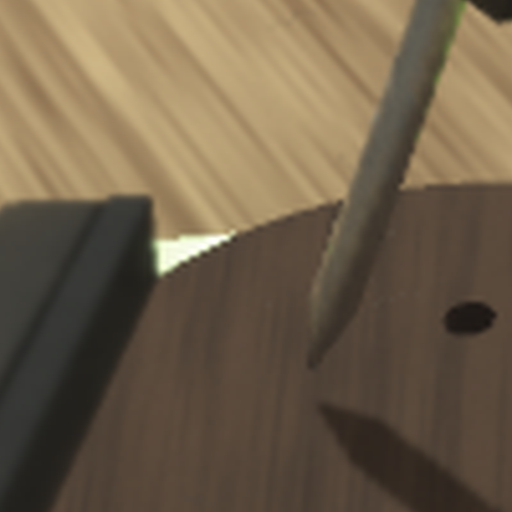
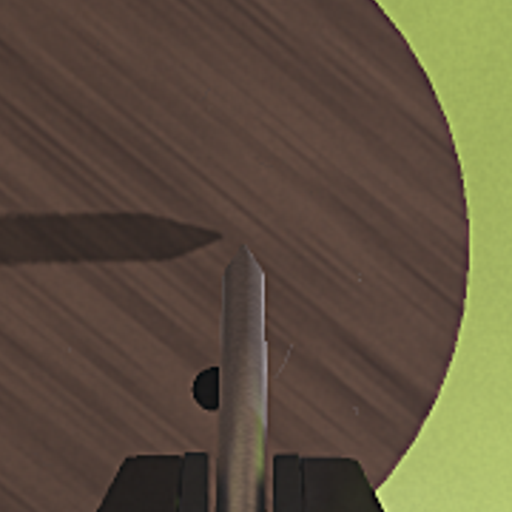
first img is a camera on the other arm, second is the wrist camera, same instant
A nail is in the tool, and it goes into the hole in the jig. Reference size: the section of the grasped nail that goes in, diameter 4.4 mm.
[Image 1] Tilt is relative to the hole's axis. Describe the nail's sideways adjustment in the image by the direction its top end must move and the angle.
Left, 29°
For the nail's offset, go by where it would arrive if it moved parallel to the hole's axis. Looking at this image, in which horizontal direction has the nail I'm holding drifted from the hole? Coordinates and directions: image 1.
To the left.
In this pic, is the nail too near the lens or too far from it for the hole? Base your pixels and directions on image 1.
Too near
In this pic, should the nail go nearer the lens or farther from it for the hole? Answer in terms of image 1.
Farther
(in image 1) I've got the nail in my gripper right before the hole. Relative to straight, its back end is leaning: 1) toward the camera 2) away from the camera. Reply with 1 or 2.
2
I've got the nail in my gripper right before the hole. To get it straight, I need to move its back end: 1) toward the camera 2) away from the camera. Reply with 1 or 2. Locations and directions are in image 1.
1
